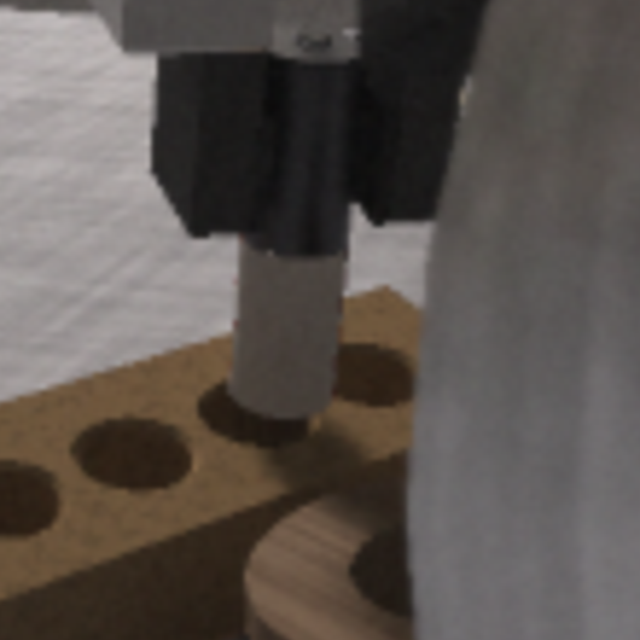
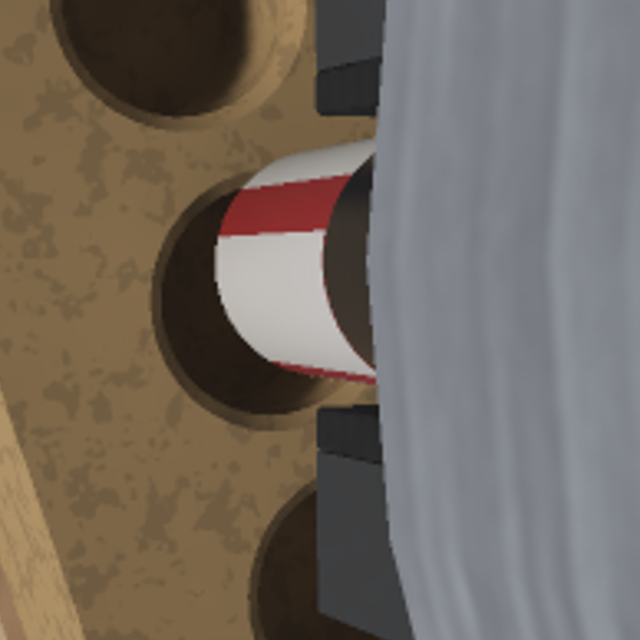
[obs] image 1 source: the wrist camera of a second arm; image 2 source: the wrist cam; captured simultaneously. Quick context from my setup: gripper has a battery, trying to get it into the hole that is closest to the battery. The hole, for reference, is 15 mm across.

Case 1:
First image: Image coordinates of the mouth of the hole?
(258, 411)
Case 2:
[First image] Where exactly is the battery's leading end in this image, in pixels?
(281, 394)
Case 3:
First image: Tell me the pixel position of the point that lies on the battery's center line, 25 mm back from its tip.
(295, 227)
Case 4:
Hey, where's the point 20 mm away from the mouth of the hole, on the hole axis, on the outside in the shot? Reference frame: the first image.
(271, 286)
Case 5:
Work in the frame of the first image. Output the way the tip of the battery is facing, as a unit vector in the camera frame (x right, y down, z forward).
[-0.14, 0.84, 0.53]
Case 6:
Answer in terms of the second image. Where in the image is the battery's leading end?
(324, 262)
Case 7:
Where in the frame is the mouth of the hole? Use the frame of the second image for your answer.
(277, 299)
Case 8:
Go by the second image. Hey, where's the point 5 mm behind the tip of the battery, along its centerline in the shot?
(347, 262)
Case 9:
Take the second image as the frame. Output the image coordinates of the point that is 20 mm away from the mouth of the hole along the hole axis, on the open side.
(396, 305)
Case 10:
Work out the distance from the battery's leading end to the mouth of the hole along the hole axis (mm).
3.8
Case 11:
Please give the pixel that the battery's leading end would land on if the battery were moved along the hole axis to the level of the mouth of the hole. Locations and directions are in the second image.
(303, 262)
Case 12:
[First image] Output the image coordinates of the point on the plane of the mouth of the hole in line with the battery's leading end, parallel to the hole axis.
(279, 417)
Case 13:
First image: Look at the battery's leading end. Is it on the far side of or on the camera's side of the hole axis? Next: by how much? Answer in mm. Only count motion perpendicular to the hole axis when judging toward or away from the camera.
0.8 mm to the camera's side
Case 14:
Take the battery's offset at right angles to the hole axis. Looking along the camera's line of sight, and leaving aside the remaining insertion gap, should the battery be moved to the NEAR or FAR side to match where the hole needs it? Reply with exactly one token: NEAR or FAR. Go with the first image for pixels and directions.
FAR
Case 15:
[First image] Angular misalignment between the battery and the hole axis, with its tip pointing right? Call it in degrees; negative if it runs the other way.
1
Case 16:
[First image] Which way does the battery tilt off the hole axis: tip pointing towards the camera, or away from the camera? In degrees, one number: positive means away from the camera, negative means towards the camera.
-4
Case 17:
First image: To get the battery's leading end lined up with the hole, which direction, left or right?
Left
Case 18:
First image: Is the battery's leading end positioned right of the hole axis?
Yes
